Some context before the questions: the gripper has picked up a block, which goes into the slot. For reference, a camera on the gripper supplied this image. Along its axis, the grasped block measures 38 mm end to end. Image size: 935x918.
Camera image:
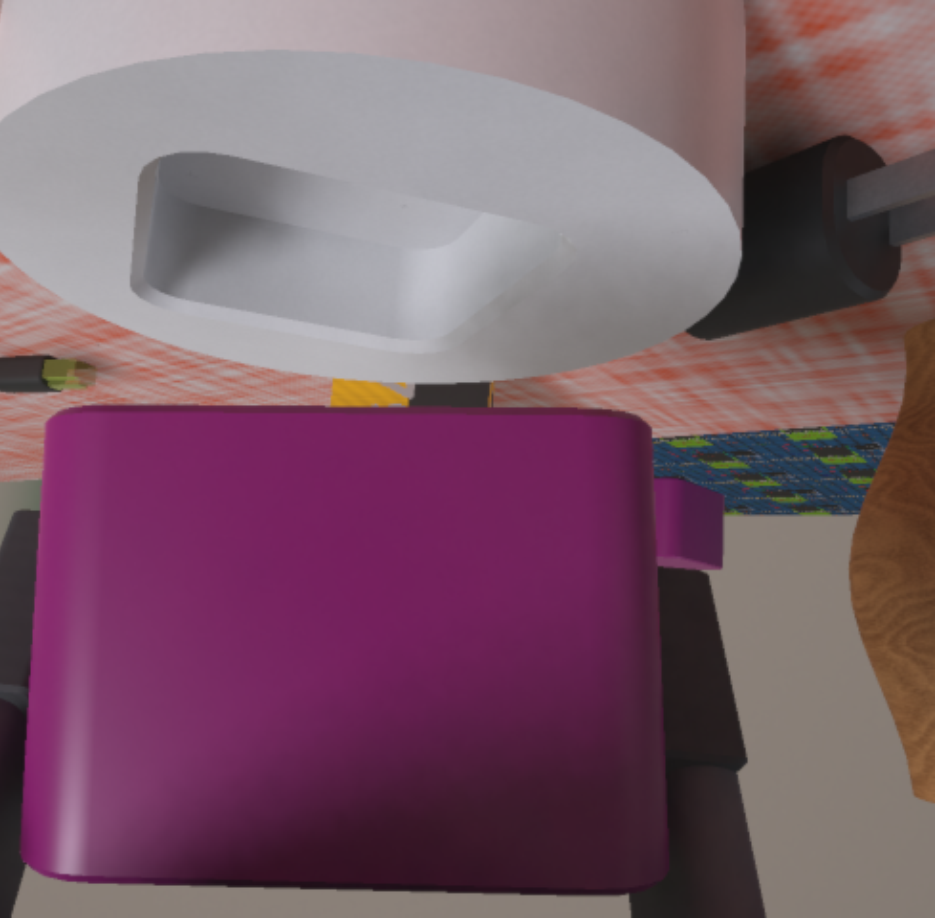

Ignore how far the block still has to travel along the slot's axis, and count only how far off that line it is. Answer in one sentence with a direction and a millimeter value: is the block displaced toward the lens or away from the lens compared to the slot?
It is displaced 31.1 mm toward the lens.
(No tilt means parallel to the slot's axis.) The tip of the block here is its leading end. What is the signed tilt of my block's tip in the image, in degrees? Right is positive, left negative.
-5°
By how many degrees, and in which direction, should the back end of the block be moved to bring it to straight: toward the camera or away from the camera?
2°, toward the camera
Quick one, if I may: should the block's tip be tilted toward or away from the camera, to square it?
Away
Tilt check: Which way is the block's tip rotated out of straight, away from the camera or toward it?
The tip is rotated 2° toward the camera.
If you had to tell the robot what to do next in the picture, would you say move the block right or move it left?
I'd say move it left.
